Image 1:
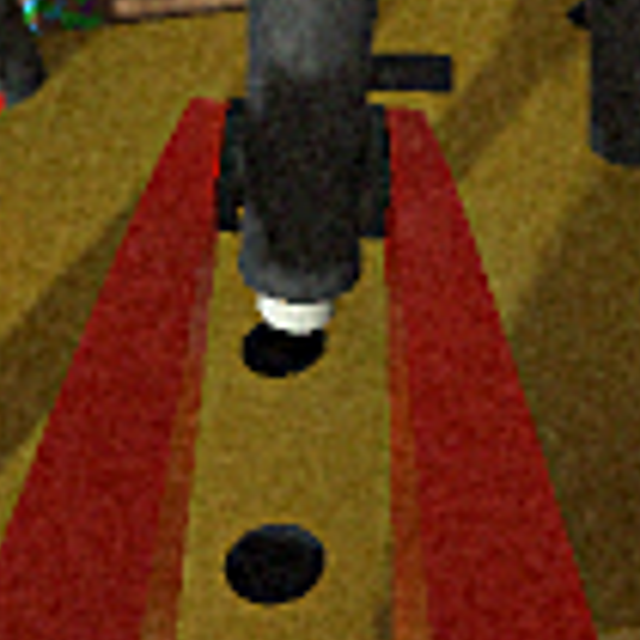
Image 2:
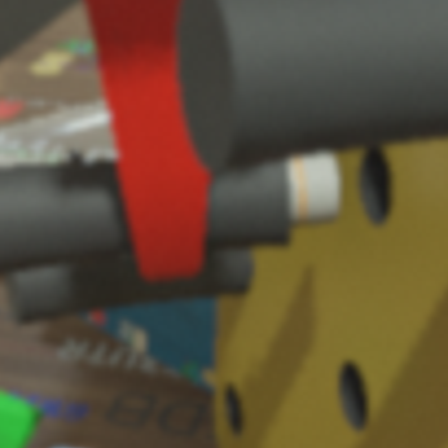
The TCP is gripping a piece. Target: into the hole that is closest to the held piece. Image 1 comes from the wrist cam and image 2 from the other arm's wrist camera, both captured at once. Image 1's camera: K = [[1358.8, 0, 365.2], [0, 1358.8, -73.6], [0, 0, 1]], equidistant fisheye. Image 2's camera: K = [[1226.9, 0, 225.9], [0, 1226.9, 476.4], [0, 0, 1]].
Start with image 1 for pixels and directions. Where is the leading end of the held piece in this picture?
[298, 307]
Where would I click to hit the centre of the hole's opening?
[283, 344]
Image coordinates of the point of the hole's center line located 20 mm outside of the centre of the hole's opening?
[252, 218]
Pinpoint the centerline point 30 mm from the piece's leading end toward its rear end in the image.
[308, 87]
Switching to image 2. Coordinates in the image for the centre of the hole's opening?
[375, 184]
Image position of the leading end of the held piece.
[331, 187]
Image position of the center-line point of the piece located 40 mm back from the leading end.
[20, 217]
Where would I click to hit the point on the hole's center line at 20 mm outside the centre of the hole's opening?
[228, 201]
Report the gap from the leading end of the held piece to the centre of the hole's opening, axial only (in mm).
5.0 mm
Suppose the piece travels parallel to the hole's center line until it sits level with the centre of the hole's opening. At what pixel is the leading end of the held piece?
[366, 183]
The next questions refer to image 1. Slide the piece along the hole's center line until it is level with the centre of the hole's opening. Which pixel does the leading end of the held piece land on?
[305, 337]
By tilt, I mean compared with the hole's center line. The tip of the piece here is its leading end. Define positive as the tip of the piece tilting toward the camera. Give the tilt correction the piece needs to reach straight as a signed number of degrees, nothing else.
-2
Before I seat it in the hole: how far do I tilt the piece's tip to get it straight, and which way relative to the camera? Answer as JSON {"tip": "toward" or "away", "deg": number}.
{"tip": "away", "deg": 2}
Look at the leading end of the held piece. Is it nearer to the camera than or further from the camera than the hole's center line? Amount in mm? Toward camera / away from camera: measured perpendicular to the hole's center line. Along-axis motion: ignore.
Further, 0.4 mm
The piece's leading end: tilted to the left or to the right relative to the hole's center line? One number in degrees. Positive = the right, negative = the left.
-12
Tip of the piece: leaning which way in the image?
Left
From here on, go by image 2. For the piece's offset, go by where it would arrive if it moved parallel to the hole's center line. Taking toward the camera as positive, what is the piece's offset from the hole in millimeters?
-2.8 mm
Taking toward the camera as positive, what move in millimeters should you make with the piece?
2.8 mm
